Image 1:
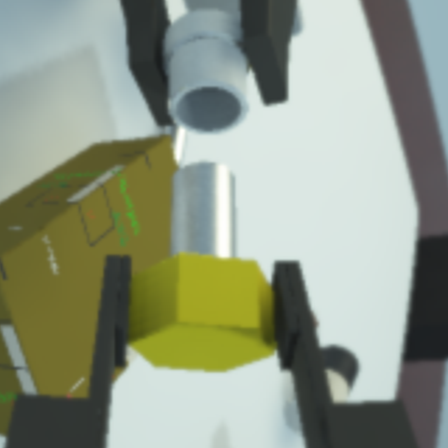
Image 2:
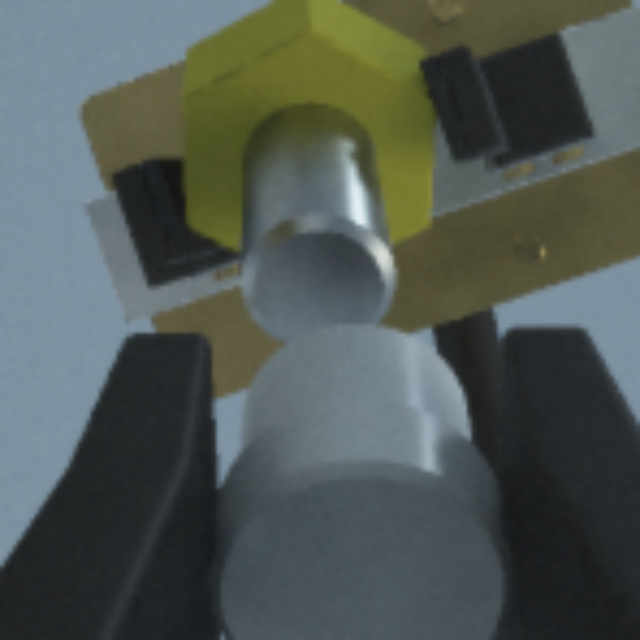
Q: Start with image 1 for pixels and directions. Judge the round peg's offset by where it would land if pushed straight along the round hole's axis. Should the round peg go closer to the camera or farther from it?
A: Closer
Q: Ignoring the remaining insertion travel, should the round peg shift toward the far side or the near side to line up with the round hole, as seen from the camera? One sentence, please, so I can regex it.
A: It should shift toward the near side.
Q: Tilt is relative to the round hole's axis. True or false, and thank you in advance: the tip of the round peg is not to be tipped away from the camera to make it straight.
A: False
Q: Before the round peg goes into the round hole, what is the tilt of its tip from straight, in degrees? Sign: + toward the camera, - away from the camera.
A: +4.0°
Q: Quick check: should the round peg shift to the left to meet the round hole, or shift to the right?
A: It should shift to the right.
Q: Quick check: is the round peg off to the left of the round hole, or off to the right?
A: It's off to the left.
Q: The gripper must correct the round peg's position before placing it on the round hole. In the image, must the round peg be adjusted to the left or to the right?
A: To the right
